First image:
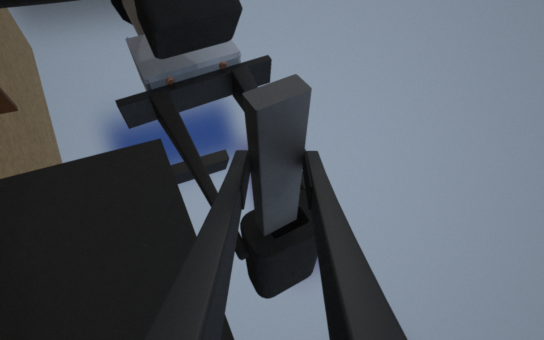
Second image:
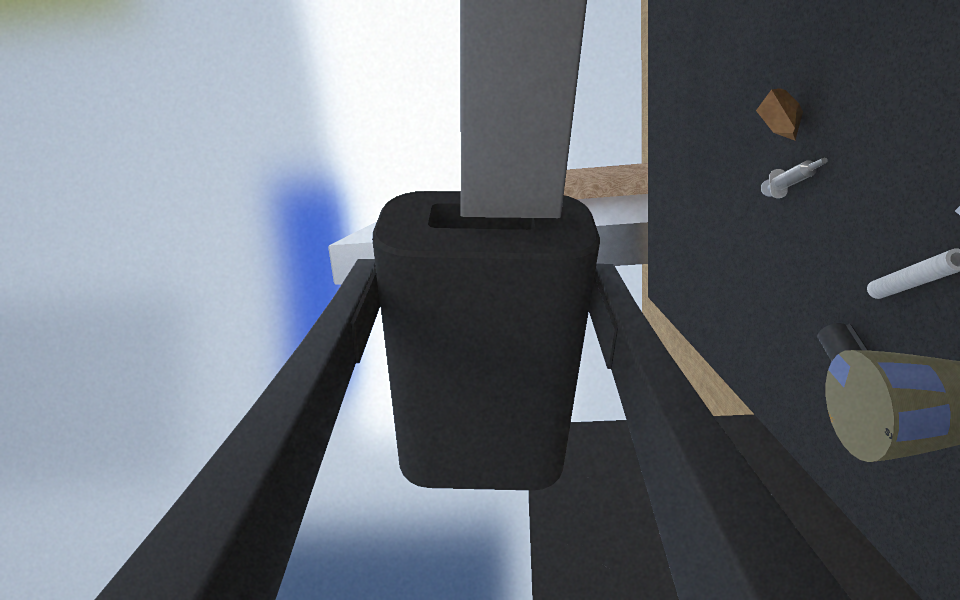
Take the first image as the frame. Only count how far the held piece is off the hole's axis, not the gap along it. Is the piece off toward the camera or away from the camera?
toward the camera
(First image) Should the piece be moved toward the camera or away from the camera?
away from the camera
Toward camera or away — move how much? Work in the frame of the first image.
1.1 mm away from the camera.
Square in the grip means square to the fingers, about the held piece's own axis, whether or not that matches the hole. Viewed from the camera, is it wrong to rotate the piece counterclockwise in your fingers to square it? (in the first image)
Yes
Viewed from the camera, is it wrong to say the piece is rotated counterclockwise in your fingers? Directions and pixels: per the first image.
No
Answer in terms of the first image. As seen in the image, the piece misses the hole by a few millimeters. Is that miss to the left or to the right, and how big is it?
To the left, 5.0 mm
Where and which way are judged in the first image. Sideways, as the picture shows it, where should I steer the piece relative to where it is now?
Further right
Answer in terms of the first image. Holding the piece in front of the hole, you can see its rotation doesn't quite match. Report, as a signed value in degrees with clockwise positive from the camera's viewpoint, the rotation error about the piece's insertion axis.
-2 degrees
